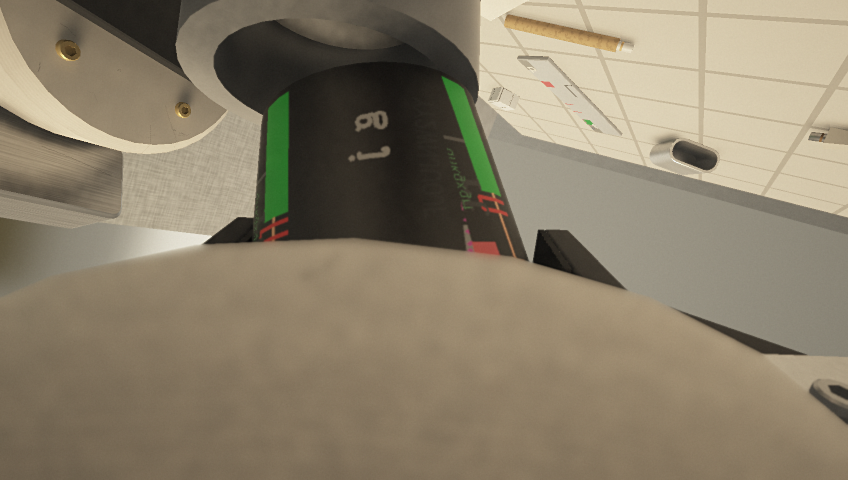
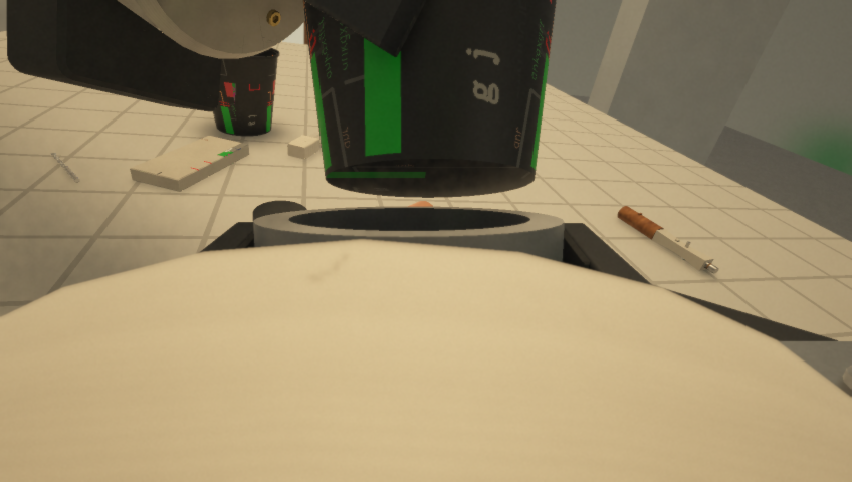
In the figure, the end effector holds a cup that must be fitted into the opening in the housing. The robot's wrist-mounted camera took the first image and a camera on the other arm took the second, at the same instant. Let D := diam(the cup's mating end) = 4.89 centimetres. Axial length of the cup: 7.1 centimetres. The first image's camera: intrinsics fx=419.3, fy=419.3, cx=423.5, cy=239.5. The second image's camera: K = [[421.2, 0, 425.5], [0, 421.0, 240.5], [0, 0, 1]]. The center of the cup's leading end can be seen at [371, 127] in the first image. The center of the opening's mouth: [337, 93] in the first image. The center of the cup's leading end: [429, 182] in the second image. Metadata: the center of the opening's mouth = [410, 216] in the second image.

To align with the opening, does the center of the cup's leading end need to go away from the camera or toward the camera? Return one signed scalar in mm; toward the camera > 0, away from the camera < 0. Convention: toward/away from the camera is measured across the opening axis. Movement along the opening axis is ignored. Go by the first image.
0
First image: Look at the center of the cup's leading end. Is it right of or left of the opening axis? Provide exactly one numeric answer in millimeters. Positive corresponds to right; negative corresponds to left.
8
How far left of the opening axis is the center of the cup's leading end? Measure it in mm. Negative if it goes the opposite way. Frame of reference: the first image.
-8
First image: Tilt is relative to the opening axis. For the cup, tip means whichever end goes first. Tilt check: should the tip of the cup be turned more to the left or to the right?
right
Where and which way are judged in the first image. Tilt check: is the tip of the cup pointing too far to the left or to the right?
left
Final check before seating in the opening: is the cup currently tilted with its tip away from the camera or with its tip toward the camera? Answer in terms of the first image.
It is tilted with its tip 6° away from the camera.
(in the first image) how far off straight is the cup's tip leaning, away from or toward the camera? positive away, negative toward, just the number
+6°
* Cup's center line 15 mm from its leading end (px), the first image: [379, 187]
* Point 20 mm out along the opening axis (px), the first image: [331, 175]
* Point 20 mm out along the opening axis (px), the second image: [410, 125]
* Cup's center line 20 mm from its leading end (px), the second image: [429, 100]
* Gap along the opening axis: 7 mm
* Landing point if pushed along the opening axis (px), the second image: [429, 213]
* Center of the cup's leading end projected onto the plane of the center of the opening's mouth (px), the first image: [373, 98]
